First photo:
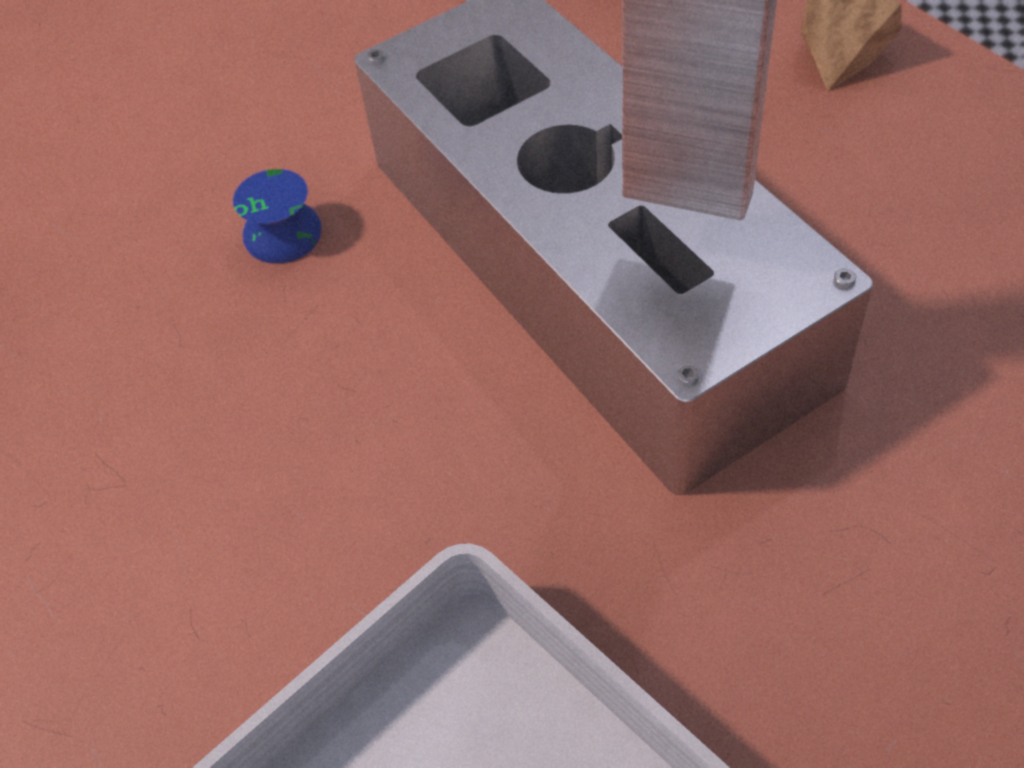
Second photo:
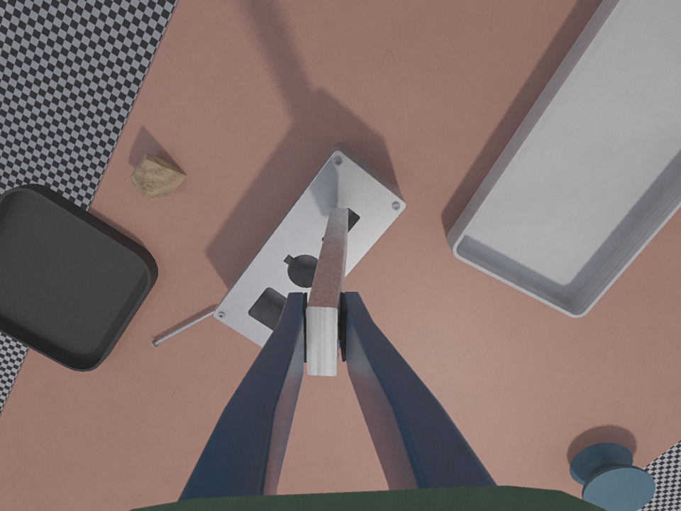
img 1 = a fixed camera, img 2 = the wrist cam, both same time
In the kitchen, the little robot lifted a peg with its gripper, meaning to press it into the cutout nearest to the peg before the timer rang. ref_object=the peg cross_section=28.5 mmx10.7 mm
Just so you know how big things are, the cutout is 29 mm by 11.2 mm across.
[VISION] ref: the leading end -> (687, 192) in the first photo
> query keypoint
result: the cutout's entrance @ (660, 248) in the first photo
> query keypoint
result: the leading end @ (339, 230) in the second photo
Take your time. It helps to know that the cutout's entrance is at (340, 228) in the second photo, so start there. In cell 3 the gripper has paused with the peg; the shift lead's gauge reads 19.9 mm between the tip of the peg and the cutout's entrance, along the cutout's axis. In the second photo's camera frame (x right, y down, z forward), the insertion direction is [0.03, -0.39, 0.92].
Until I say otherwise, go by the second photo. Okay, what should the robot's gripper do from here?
Turn the peg 36° clockwise, as seen from its rear end. Move the peg 0.9 mm right and 5.6 mm away from the camera. Then push it straight in.

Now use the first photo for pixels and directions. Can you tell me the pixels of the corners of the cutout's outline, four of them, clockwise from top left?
(605, 224), (641, 203), (716, 273), (679, 296)

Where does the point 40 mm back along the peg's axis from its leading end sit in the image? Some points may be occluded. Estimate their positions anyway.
(696, 48)

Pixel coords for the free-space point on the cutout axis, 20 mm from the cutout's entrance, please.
(662, 189)

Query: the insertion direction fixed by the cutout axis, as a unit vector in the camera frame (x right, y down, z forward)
[0.07, 0.58, 0.81]

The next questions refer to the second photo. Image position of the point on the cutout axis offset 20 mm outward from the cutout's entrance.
(339, 239)

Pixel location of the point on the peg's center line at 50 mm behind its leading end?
(333, 264)

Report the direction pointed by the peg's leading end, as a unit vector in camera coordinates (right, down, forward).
[0.05, -0.39, 0.92]

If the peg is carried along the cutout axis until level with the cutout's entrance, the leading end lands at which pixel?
(339, 220)

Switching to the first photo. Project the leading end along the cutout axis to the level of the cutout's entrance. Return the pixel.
(683, 251)
